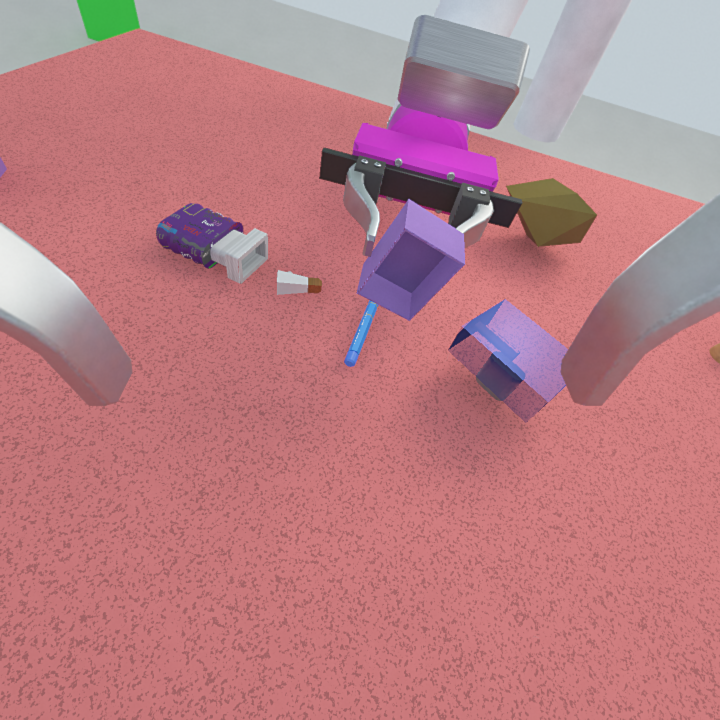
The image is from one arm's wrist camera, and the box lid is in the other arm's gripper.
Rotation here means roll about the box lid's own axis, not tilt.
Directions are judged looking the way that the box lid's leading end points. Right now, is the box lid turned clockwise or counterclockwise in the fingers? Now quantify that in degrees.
Counterclockwise, 18.5°

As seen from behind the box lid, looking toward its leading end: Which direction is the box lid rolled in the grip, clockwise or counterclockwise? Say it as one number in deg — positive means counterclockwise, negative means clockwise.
18.5

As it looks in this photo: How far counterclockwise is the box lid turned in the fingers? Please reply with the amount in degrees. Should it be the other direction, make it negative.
-18.5

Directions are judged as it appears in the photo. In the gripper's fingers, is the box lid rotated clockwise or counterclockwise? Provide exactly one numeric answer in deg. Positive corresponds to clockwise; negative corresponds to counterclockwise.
18.5
